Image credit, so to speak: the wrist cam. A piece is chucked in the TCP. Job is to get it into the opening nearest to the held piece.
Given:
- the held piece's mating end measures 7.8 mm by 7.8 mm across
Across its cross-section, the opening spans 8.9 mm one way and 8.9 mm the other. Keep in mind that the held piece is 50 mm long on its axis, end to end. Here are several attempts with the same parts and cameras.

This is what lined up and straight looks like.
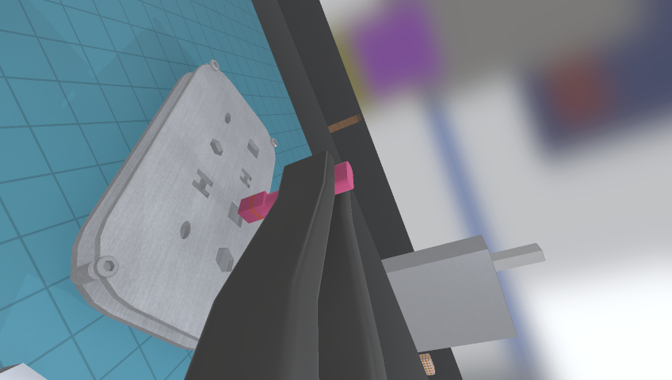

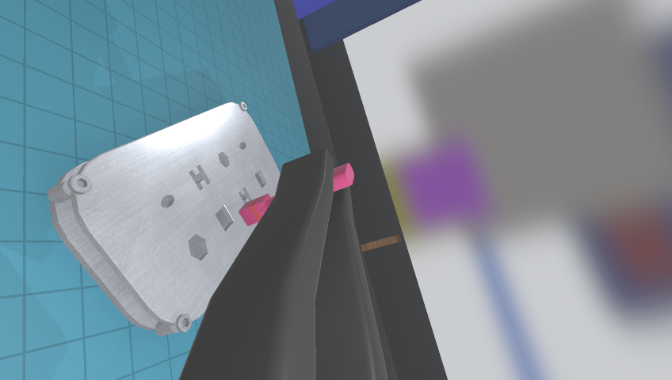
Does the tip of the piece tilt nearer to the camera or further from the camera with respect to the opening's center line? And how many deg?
0°

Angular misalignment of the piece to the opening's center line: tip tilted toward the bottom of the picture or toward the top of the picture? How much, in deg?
down, 2°

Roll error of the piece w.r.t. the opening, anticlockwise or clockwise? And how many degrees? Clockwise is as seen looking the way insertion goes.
anticlockwise, 1°
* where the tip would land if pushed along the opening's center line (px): (223, 222)
